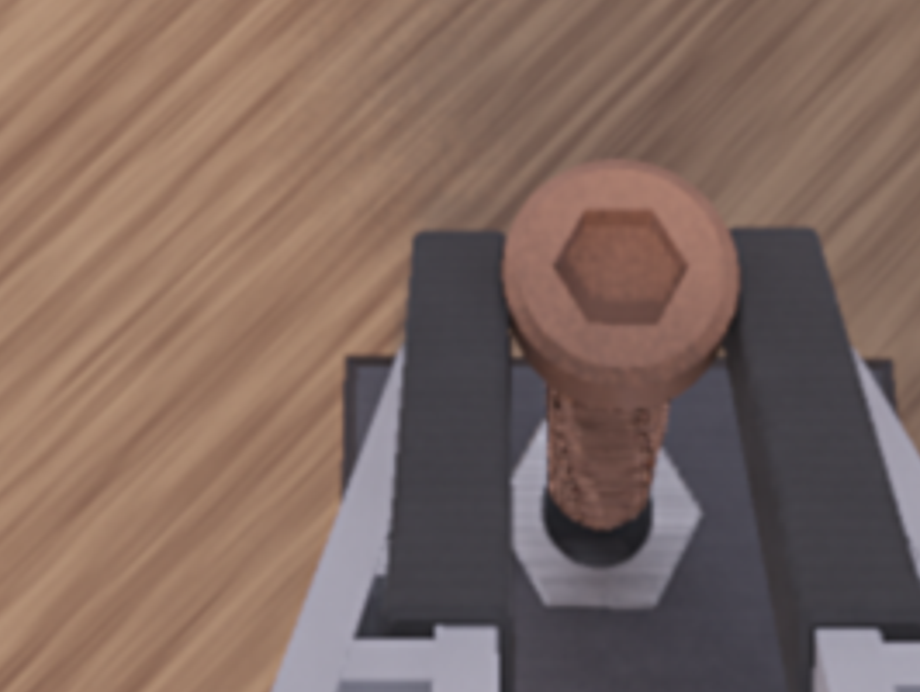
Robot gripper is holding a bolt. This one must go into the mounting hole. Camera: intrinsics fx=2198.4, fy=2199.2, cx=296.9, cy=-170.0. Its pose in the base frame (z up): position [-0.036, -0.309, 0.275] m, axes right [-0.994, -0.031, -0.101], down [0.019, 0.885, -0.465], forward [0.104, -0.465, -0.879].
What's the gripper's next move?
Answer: It's lined up and straight, so push it straight in.

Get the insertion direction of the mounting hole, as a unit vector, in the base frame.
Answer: [0.00, 0.00, -1.00]

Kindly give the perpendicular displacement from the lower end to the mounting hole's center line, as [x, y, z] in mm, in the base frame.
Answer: [-0.1, -0.1, 0.0]

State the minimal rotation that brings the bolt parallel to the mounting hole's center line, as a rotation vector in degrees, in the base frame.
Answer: [0, 0, 0]
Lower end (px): (600, 474)
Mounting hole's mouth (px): (597, 510)
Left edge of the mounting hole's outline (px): (540, 511)
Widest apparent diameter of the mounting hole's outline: 118 px
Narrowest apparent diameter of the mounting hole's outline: 111 px
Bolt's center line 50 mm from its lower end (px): (614, 332)
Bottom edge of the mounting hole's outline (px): (600, 568)
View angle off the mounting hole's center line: 11°

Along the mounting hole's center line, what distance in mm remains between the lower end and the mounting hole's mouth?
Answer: Unclear when looking along the axis: about 0 to 22 mm. A side view would help.
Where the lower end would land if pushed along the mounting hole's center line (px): (596, 511)
